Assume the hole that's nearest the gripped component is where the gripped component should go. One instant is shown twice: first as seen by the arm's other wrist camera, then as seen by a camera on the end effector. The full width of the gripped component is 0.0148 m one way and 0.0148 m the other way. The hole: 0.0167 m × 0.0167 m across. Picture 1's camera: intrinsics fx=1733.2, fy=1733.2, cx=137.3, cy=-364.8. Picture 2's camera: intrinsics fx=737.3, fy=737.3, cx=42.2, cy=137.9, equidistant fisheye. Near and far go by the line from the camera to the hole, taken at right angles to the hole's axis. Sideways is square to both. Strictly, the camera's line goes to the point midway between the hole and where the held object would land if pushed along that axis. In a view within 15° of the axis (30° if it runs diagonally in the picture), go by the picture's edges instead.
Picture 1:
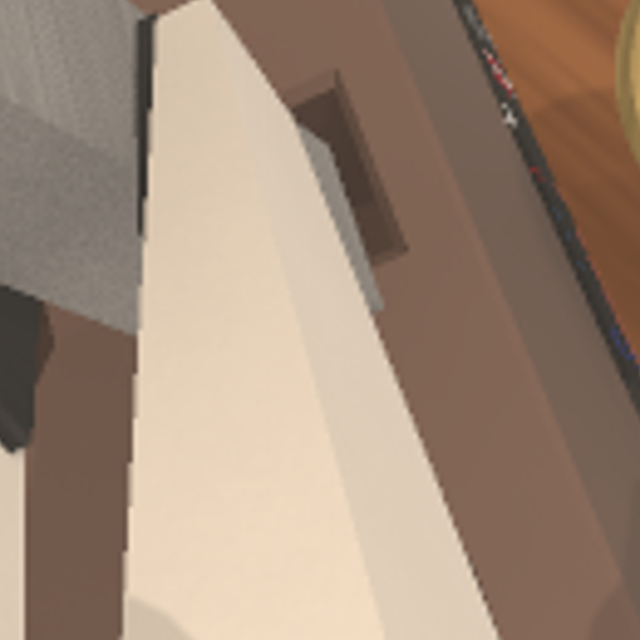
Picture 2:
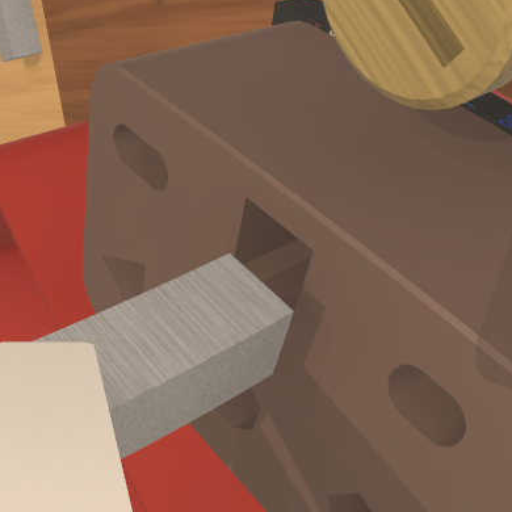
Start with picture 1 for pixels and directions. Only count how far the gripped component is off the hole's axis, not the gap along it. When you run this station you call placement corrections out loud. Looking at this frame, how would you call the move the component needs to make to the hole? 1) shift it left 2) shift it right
1
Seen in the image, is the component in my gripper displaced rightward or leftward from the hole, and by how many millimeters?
Rightward, 3.6 mm
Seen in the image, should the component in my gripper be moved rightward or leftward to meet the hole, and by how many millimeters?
Leftward, 3.6 mm
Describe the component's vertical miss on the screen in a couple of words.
Too far down
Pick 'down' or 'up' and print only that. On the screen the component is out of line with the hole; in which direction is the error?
down
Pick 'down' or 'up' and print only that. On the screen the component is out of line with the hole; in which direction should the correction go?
up
